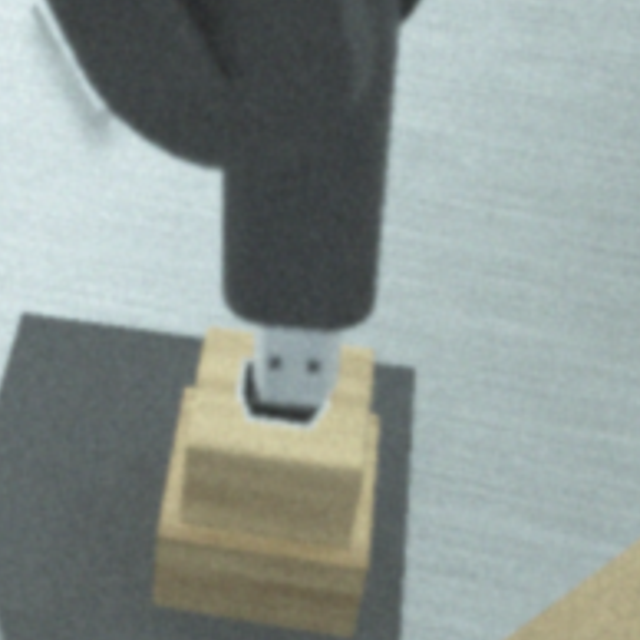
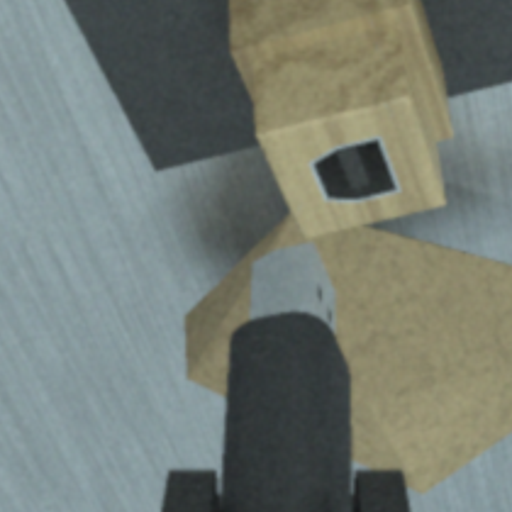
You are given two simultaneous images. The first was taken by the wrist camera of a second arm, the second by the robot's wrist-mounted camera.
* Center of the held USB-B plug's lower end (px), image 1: (296, 375)
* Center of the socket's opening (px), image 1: (283, 394)
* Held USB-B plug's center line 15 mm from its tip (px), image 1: (300, 265)
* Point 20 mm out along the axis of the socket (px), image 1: (303, 253)
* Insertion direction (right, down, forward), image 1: [0.00, 0.72, 0.69]
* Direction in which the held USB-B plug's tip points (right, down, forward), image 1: [0.08, 0.70, 0.71]
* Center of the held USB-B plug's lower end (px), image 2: (292, 271)
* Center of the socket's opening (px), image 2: (353, 173)
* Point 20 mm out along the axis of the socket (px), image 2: (368, 309)
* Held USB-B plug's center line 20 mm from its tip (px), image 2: (289, 415)
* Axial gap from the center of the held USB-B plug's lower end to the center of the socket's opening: 11.7 mm
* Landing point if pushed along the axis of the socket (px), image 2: (287, 195)
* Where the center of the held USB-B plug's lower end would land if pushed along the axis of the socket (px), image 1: (284, 454)

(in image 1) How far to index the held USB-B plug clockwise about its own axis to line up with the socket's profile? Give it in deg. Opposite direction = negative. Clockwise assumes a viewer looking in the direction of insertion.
0

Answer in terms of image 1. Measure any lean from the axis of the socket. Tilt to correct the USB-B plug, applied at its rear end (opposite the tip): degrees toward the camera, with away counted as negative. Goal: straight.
-2°

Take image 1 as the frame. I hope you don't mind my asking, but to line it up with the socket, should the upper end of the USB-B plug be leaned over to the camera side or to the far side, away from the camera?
Far side

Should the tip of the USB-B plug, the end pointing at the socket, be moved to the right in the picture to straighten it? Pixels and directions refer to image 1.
No

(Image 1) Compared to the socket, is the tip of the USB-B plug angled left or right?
Right.

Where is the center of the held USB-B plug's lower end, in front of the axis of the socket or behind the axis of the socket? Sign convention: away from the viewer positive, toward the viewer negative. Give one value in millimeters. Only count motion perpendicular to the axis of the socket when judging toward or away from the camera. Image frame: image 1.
-8.1

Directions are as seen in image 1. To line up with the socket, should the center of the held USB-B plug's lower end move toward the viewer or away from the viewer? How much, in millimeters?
8.1 mm away

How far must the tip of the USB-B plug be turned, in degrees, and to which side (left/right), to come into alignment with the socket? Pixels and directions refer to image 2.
3 degrees, left

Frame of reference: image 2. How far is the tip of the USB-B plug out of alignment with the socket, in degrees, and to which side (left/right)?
3 degrees, right

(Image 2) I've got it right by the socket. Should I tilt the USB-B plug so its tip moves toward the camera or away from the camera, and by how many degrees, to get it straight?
Tip toward the camera, 3°

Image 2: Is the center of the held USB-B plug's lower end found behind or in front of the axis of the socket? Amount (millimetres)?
2.7 mm behind

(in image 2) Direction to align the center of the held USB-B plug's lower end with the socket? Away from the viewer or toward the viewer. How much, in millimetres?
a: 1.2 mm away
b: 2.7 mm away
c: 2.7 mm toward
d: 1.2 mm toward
c
